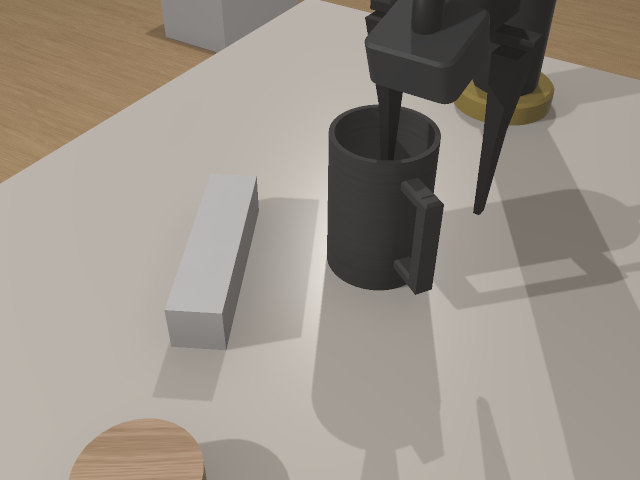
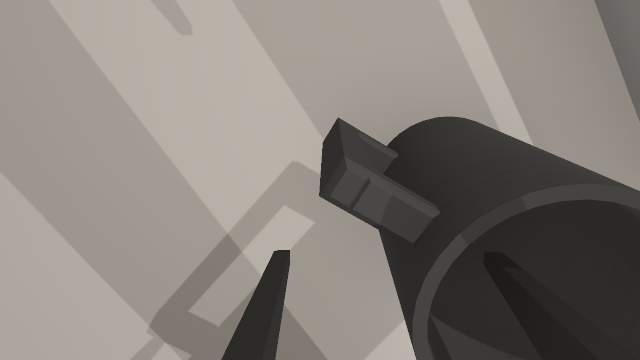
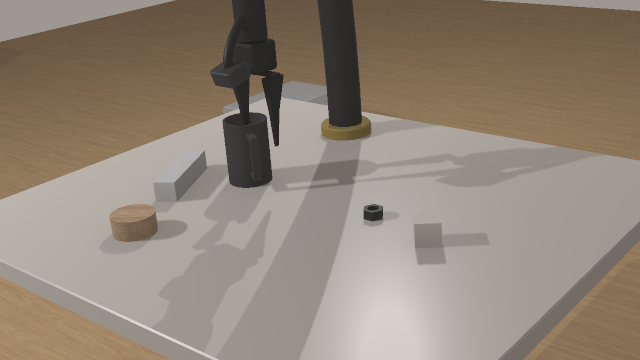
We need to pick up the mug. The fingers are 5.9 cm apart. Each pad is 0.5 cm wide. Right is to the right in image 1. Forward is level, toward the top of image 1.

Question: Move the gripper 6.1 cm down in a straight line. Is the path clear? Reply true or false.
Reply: true
